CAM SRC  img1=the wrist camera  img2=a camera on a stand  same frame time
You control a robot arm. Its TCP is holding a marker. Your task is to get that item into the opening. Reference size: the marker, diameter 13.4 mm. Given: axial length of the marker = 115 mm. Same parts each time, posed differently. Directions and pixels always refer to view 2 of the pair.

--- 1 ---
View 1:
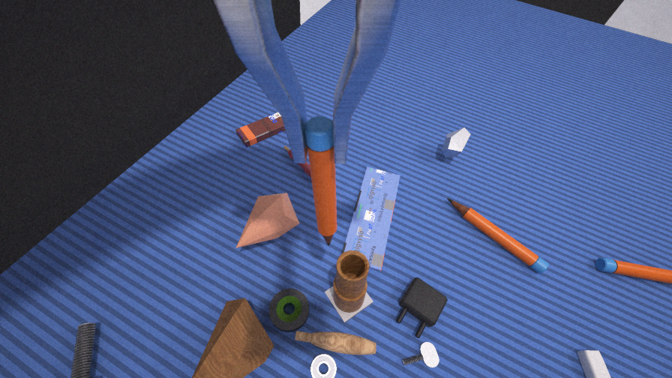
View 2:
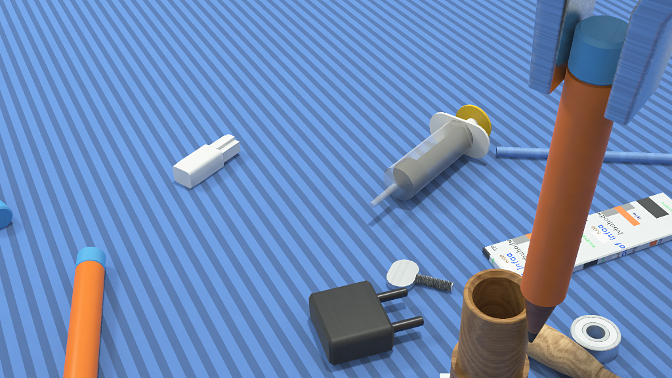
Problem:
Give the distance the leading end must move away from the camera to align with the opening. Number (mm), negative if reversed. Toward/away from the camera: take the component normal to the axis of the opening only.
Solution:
19.8

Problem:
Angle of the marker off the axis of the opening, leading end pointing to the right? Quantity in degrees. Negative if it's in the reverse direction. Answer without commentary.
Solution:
-2

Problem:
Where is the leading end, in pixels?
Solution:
(530, 341)

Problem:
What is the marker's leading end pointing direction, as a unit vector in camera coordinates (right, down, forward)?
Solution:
[0.01, 0.73, 0.68]

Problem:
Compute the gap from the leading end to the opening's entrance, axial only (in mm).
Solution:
3.4 mm

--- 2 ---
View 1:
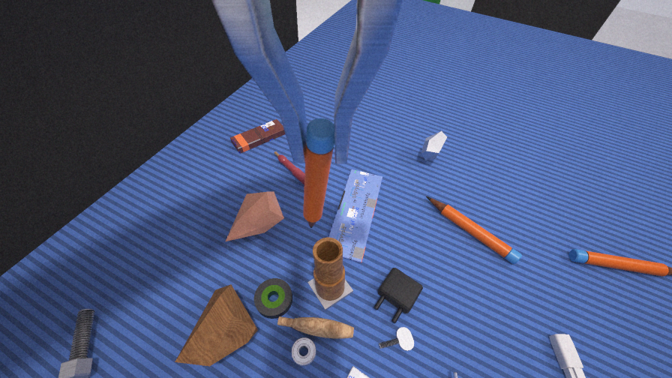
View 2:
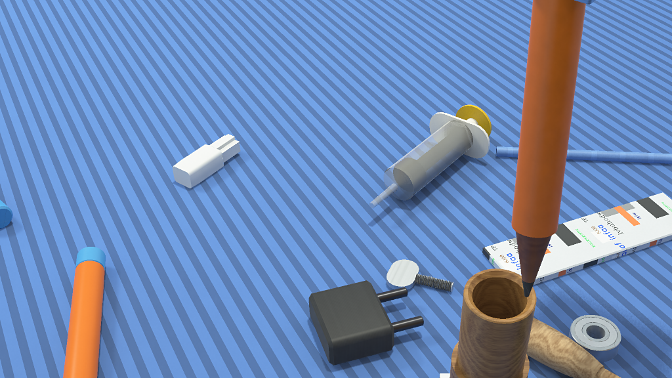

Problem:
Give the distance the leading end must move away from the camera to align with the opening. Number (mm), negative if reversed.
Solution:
13.7

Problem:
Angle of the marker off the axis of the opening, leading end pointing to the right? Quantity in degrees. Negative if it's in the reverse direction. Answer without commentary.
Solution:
3

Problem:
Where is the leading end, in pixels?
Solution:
(526, 295)

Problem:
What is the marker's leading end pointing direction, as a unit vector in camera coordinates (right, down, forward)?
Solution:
[0.02, 0.88, 0.47]

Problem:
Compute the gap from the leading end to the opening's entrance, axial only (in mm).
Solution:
17.2 mm

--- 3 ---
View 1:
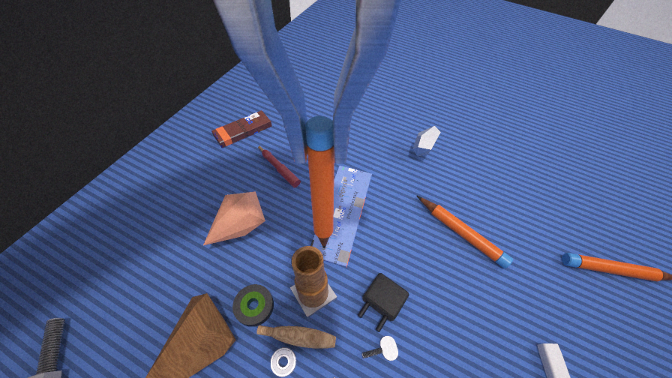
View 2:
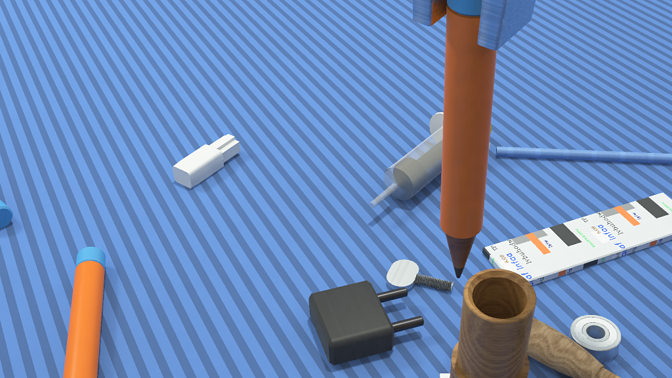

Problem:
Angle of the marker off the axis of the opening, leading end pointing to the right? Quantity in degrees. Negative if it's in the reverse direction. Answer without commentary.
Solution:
1

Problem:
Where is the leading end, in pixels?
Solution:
(458, 276)

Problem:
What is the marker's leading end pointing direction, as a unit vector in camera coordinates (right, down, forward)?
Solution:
[0.06, 0.74, 0.67]

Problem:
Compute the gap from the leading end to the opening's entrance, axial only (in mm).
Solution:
7.0 mm

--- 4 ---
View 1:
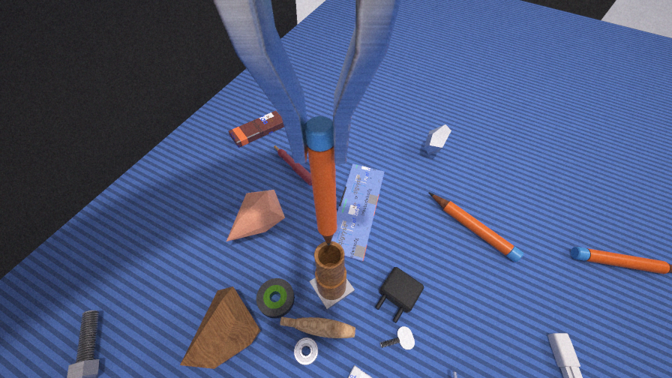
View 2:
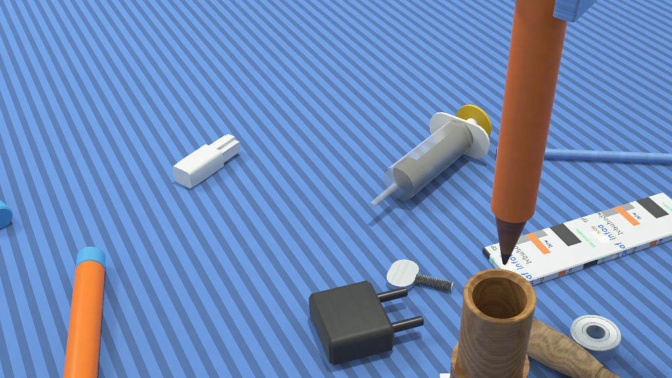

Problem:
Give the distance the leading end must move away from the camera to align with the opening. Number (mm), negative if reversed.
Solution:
0.0

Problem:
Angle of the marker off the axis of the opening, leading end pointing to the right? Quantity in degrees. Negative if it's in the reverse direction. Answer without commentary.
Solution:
0

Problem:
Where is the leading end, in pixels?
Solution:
(504, 263)

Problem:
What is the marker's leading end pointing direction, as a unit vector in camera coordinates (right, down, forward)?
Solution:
[0.04, 0.74, 0.67]

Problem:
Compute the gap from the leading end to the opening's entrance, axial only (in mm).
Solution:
15.5 mm
